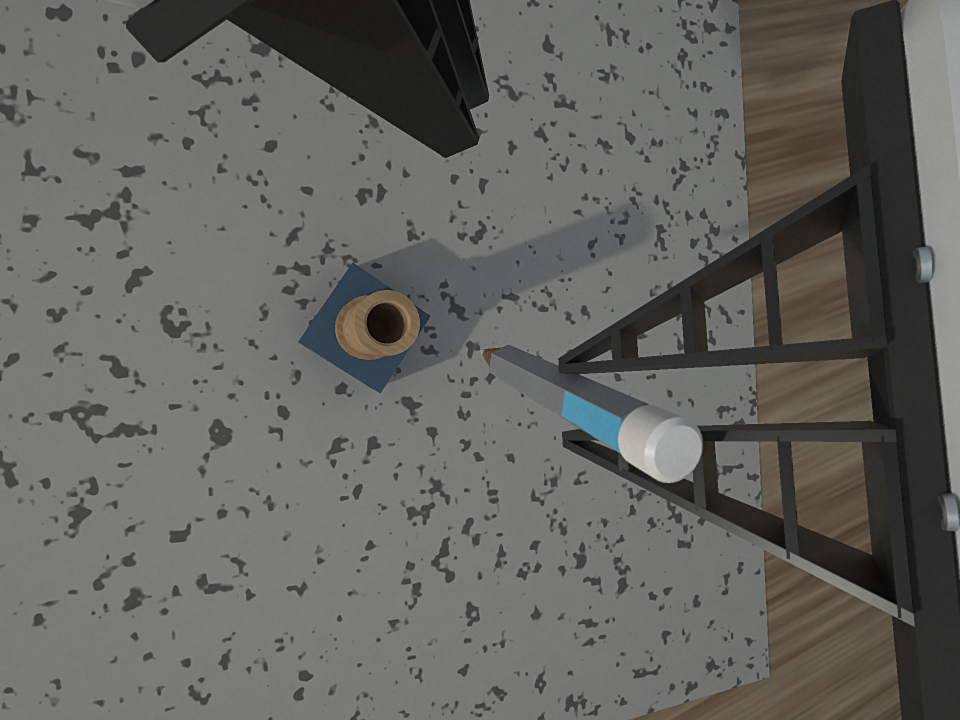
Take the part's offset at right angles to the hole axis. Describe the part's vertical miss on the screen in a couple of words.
Too far down
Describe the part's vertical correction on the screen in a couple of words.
Move it up
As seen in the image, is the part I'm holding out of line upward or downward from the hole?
downward
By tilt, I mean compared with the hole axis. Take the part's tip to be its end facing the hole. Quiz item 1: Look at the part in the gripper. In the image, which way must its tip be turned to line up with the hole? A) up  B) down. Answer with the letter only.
B
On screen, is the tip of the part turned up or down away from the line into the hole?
up
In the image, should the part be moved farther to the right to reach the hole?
No
